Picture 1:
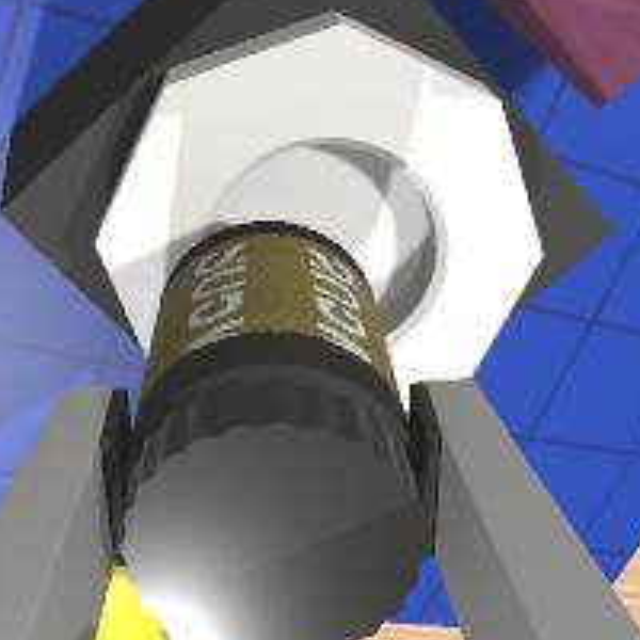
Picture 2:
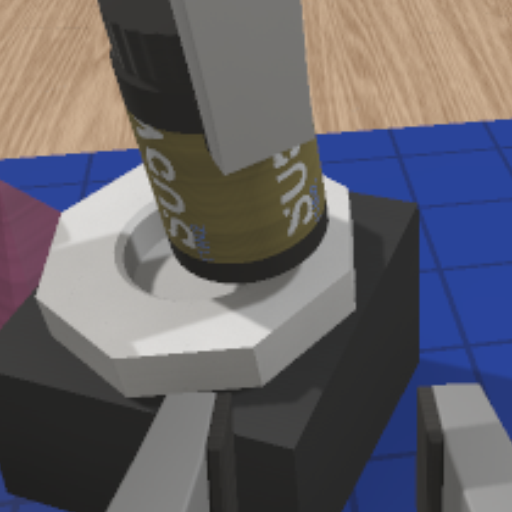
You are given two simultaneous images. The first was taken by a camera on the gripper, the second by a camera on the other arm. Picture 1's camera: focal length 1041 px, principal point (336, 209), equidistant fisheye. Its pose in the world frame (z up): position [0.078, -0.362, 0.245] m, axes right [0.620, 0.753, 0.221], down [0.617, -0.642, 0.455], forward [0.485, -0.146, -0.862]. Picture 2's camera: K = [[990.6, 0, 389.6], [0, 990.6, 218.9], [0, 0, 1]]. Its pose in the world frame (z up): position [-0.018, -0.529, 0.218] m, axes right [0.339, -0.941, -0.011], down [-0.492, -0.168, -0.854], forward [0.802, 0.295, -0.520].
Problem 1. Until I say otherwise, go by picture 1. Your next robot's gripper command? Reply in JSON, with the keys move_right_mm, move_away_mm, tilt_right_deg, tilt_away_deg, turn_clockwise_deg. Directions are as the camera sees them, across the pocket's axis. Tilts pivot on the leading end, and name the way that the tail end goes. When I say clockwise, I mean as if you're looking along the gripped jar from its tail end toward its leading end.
{"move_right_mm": 13.6, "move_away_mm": -7.9, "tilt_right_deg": 2, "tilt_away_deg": 2, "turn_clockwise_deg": 0}
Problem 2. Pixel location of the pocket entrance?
(326, 258)
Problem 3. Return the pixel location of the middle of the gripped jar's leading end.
(267, 320)
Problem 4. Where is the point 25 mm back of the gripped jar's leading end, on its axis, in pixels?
(268, 379)
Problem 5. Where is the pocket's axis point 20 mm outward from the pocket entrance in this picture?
(337, 301)
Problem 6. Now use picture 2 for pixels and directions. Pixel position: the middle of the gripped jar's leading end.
(250, 230)
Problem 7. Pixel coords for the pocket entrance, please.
(204, 237)
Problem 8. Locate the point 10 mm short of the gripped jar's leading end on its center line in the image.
(244, 203)
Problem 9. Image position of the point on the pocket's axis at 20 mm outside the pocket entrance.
(190, 180)
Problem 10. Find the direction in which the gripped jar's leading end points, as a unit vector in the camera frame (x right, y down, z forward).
[0.08, 0.72, 0.69]
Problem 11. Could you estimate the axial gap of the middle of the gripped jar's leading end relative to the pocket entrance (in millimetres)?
6.4
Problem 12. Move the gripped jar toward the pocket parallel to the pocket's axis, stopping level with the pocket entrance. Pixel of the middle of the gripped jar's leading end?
(254, 248)
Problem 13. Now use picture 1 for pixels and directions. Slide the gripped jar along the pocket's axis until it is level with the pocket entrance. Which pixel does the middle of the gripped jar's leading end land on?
(265, 306)
